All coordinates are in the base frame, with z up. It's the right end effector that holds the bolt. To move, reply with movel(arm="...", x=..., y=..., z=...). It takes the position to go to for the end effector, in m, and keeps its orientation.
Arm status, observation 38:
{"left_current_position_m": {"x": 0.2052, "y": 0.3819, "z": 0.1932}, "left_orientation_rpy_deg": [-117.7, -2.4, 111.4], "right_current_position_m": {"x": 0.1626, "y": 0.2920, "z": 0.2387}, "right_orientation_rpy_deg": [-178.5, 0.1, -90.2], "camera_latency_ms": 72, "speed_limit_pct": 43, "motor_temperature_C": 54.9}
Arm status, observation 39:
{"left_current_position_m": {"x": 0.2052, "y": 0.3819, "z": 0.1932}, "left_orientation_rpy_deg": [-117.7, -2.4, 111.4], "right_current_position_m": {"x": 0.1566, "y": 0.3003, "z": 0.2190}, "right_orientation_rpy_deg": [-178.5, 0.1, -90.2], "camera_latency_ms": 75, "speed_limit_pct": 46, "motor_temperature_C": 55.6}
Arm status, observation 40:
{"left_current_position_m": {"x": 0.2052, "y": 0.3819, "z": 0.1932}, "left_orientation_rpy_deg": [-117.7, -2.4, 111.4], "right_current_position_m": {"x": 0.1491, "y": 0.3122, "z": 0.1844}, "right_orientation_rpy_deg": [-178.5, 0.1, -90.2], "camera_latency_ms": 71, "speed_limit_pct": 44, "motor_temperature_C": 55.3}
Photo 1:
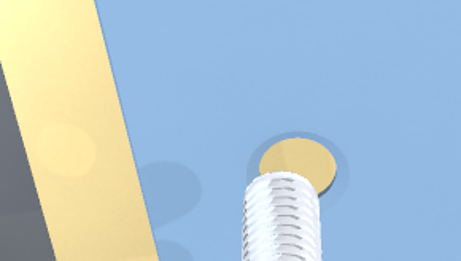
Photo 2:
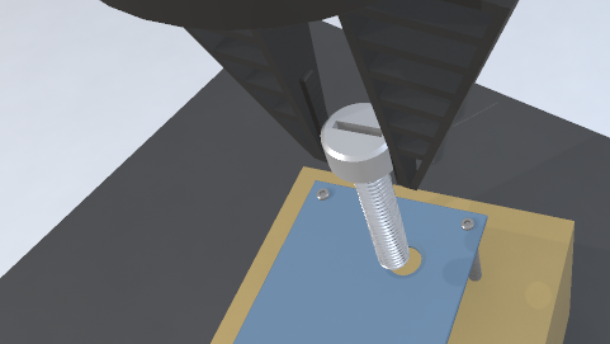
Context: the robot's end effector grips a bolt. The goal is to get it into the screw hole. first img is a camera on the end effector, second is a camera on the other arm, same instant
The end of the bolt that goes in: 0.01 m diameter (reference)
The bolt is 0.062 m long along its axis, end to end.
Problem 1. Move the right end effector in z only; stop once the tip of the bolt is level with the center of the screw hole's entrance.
movel(arm="right", x=0.1491, y=0.3122, z=0.1703)
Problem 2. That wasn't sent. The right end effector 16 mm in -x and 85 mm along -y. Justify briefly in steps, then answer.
Now at {"x": 0.1491, "y": 0.3122, "z": 0.1844}
Move by {"x": -0.0160, "y": -0.0850, "z": 0.0000}
x: 0.1491 - 0.0160 = 0.1331
y: 0.3122 - 0.0850 = 0.2272
z: 0.1844 + 0.0000 = 0.1844
Answer: movel(arm="right", x=0.1331, y=0.2272, z=0.1844)
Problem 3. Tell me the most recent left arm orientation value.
[-117.7, -2.4, 111.4]
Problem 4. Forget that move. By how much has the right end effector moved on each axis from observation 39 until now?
{"x": -0.0075, "y": 0.0119, "z": -0.0346}
